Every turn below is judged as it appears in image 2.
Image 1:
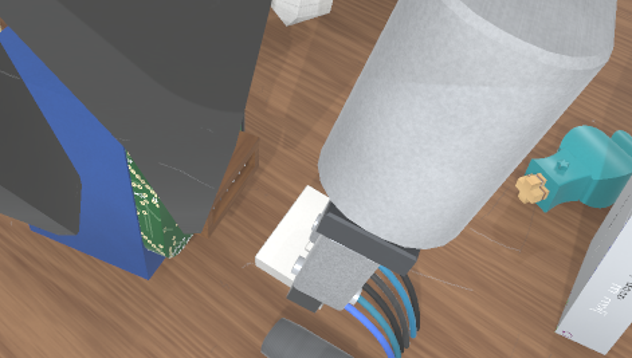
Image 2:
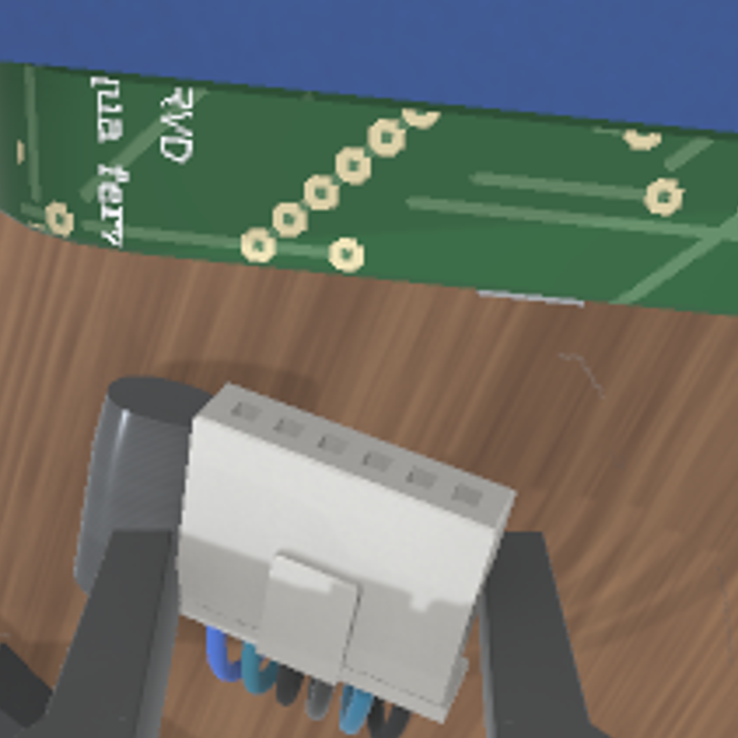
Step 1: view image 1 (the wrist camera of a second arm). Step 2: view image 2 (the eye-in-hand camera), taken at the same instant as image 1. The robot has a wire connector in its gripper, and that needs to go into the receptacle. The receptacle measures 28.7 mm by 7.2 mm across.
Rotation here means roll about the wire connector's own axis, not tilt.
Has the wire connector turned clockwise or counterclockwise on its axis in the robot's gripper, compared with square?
Clockwise
